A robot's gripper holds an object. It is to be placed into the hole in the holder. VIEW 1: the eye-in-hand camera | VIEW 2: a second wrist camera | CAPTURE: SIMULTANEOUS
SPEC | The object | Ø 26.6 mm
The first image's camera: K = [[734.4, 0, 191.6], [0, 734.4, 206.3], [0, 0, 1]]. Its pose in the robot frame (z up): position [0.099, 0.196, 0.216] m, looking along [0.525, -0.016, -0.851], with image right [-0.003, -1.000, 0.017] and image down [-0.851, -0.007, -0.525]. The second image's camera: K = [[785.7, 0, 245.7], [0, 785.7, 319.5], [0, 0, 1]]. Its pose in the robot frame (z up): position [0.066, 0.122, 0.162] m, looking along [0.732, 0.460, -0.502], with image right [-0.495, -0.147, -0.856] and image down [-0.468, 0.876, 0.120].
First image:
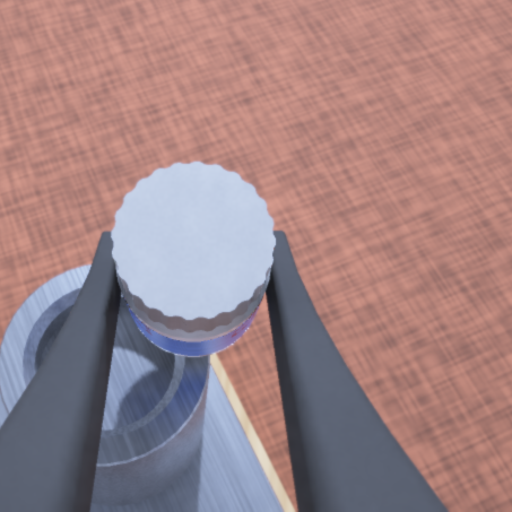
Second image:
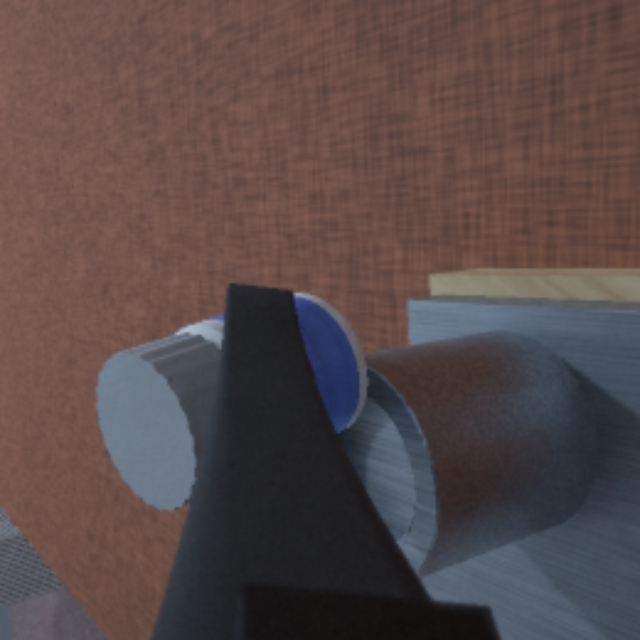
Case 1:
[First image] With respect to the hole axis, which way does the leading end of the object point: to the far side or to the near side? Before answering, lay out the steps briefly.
If it were straight, the object would be seen about 25° from end-on
It's seen about 12° from end-on
Its rear end leans 25 - 12 = 13° to the near side, so its leading end points to the far side
So: Far side
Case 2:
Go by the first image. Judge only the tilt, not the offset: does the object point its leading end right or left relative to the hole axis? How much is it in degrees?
Right, 2°
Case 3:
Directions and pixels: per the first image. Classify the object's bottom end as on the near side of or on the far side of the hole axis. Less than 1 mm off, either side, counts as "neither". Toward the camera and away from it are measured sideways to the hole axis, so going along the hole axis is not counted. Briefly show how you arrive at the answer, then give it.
The first image: leading end at (193, 292), hole at (104, 356)
The second image: leading end at (317, 361), hole at (355, 471)
Let g be the gap along the axis, d the offset away from the first image's camera, and s the offset to the right in the first image
s ≈ 19.0 mm
In the first image it looks 7.7 mm out along the axis: 0.36 g + 0.92 d - 0.16 s = 7.7
In the second image it looks 0.9 mm out along the axis: 0.81 g + 0.44 d - 0.38 s = 0.9
Solving: g = 4.7 mm, d = 9.8 mm
So: Far side
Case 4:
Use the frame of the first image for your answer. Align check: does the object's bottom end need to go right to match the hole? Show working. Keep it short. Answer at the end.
Leading end at (193, 292), hole at (104, 356)
Gap along the axis ≈ 4.6 mm
Pushed straight in, it lands at (193, 301)
Its miss has a component of 92.9 px right
Scale that way ≈ 4.88 px/mm
Offset = 92.9 / 4.88 = 19.0 mm
So: No
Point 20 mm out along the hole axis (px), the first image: (94, 316)
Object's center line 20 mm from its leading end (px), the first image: (193, 268)
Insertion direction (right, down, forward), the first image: [-0.02, 0.52, 0.85]
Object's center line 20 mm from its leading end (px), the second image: (237, 393)
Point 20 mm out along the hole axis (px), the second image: (264, 496)
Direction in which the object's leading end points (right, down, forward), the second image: [0.73, -0.24, 0.64]
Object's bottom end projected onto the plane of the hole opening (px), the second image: (337, 357)
